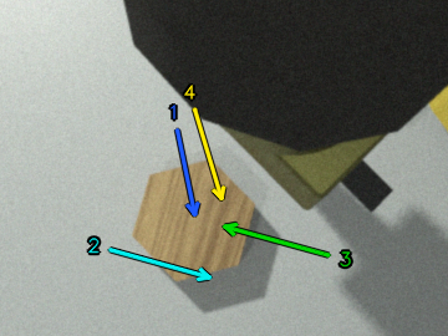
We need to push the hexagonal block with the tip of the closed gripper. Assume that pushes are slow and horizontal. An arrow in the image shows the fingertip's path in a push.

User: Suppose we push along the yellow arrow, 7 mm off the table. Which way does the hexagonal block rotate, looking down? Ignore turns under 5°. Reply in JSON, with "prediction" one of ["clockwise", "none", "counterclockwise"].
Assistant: {"prediction": "clockwise"}
